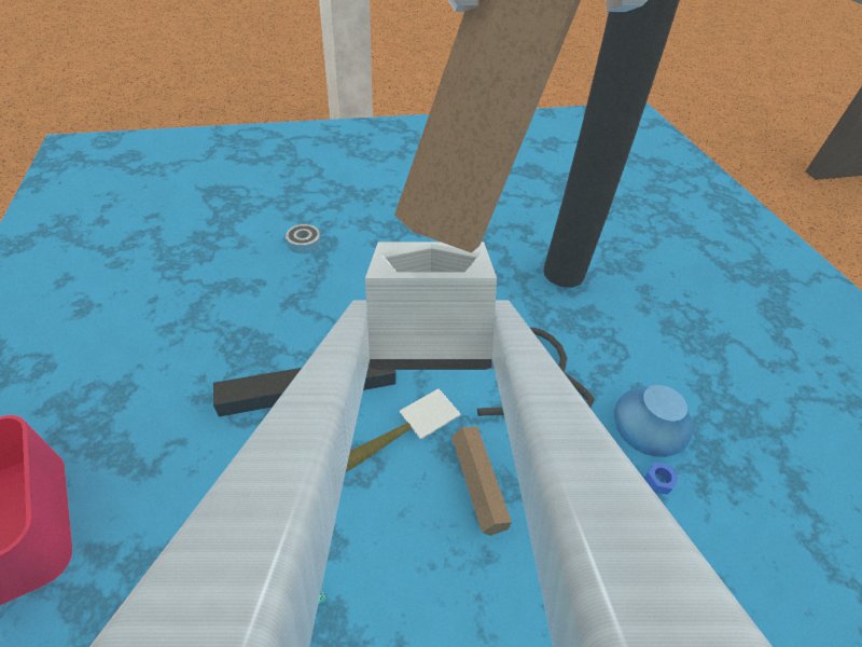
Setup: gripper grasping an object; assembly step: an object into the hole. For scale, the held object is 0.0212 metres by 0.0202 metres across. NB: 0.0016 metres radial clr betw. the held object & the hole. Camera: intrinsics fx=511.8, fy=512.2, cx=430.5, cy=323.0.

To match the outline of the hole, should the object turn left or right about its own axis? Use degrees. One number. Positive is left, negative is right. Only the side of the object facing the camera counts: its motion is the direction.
3
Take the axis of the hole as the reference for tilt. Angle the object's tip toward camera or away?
away
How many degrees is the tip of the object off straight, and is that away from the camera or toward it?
4°, toward the camera
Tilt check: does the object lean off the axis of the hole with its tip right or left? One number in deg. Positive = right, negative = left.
-21
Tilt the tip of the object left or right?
Right
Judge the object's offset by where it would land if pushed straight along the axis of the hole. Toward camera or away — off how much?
15.8 mm toward the camera.
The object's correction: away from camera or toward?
Away from the camera.
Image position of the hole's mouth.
[430, 258]
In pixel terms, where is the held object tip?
[439, 233]
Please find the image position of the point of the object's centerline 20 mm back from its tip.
[472, 145]
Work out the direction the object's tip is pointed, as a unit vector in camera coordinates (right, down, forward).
[-0.35, 0.88, 0.32]
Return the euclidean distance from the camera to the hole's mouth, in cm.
13.5 cm
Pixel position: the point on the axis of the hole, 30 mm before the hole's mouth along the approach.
[430, 136]
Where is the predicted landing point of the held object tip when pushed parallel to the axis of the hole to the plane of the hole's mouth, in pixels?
[438, 277]
